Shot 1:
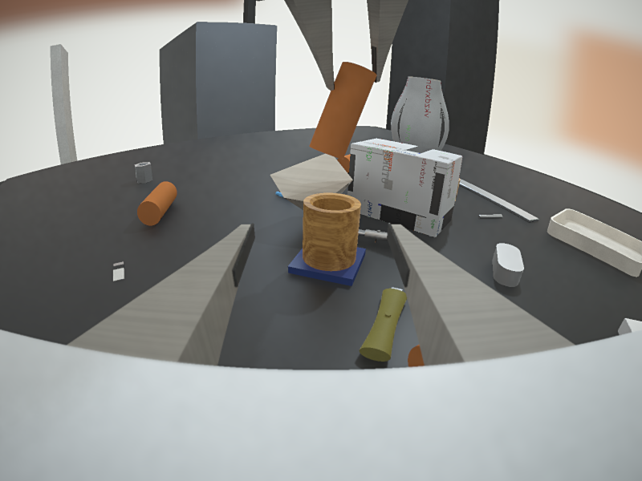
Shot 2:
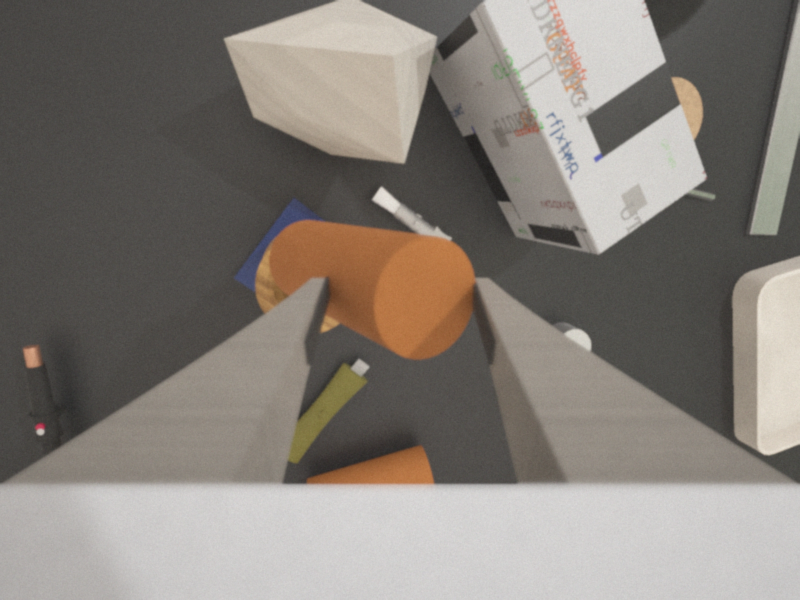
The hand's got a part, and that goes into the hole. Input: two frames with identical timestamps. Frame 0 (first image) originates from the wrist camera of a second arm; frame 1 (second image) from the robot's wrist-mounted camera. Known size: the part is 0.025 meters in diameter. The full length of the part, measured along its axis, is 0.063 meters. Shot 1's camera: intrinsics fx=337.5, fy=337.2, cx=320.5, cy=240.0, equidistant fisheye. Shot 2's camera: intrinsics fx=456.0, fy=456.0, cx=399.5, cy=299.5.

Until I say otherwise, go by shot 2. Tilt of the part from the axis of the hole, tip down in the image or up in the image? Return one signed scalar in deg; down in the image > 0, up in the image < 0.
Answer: 0
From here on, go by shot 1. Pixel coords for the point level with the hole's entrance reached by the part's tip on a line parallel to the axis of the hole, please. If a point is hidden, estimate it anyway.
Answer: (324, 195)
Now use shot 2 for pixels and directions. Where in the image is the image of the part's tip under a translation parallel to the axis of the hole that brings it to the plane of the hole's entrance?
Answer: (306, 248)
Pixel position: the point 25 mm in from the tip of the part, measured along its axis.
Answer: (344, 272)
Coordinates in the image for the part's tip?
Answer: (308, 260)
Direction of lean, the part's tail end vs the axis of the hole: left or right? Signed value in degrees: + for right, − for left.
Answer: 20
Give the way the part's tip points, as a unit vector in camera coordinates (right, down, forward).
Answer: [-0.54, -0.19, 0.82]
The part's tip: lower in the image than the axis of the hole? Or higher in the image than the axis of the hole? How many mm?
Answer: 15 mm higher
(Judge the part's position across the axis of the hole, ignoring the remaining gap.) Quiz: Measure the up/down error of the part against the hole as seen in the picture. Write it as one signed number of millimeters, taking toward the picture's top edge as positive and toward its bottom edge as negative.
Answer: +15 mm
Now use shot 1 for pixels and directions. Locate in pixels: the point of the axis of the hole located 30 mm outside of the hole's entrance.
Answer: (334, 158)
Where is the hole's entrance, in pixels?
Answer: (332, 202)
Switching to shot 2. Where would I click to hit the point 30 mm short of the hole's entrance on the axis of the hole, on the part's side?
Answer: (311, 305)
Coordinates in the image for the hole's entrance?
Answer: (308, 286)
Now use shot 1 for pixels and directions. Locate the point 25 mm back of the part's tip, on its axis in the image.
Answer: (339, 119)
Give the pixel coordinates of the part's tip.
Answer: (326, 152)
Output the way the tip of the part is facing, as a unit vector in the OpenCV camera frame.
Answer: [-0.36, 0.89, 0.30]
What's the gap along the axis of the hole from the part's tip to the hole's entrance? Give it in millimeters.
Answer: 31 mm
